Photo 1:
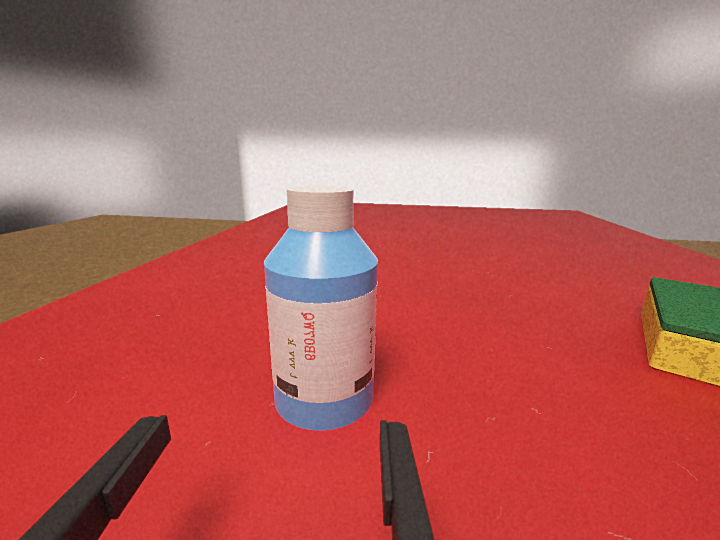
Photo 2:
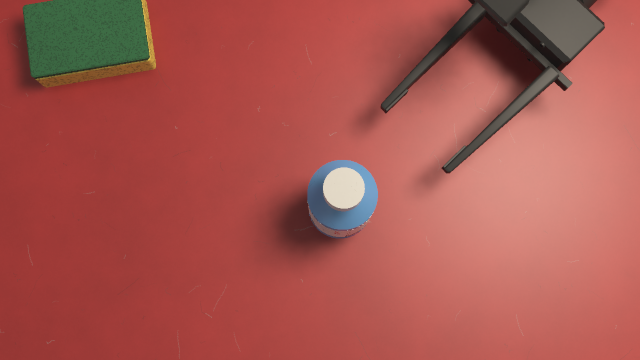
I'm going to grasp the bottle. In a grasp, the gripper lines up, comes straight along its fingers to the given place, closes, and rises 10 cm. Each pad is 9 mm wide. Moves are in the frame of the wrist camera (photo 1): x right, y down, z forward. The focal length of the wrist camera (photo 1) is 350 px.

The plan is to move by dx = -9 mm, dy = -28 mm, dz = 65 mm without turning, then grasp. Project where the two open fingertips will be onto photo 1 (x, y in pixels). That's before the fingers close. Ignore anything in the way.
[226, 304] and [353, 306]

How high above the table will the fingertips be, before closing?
50 mm

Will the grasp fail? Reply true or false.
true

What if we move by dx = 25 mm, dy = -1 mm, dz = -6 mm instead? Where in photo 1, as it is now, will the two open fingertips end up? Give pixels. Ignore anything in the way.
[250, 432] and [474, 437]

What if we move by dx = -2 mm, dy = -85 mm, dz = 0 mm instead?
[163, 123] and [373, 127]

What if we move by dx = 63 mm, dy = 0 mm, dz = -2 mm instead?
[394, 430] and [610, 435]
